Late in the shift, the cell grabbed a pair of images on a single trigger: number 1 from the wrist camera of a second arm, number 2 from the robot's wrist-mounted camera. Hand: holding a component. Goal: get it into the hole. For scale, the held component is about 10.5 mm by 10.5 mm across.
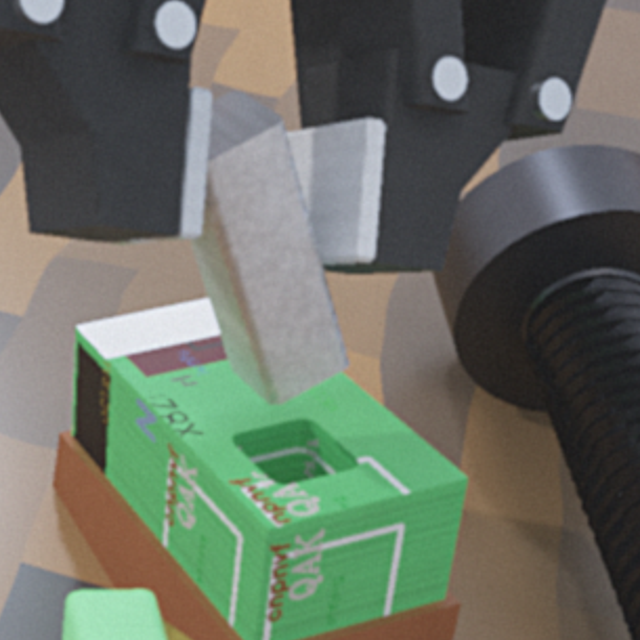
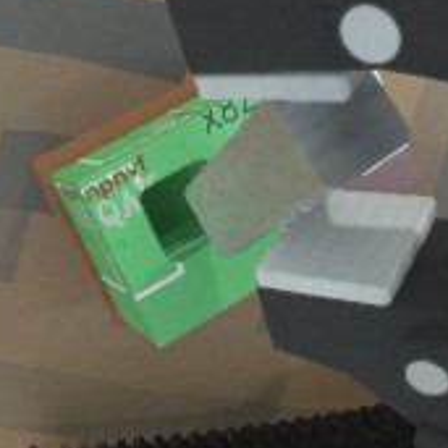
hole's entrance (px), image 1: x=294, y=450
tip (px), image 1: x=289, y=365
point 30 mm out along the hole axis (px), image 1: x=322, y=219
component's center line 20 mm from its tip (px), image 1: x=247, y=226
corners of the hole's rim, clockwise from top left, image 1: x=225, y=435, x=309, y=416, x=364, y=466, x=277, y=487
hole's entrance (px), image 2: x=188, y=210
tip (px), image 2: x=236, y=206
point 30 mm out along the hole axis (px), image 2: x=295, y=236
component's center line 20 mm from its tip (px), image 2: x=292, y=158
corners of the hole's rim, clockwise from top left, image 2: x=134, y=193, x=206, y=153, x=240, y=226, x=171, y=267
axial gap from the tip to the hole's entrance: 10.1 mm
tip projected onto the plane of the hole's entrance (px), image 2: x=206, y=200
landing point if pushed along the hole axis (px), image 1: x=280, y=438

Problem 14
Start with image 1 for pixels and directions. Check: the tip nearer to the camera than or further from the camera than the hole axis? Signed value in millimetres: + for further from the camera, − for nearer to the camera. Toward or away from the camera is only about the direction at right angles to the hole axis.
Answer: 2.3

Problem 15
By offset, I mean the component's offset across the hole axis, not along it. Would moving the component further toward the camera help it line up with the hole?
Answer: Yes

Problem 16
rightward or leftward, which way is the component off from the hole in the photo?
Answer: leftward

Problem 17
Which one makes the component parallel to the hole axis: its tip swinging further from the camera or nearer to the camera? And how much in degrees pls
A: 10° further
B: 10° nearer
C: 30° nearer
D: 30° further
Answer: B

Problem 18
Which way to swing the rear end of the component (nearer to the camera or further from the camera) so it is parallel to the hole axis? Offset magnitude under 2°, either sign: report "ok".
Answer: further

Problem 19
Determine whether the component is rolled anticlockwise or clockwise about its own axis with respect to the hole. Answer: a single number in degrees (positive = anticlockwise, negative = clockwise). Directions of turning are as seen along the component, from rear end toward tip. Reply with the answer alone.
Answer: -1

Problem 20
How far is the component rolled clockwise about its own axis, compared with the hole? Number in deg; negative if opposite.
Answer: 1

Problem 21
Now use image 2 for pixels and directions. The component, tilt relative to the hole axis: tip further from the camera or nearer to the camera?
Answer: further

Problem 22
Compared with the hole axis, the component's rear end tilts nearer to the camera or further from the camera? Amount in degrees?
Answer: 11° nearer

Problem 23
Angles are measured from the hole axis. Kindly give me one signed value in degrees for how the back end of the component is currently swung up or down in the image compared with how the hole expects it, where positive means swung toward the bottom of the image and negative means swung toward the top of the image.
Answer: -17°

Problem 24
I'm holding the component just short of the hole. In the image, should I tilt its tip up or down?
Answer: Up
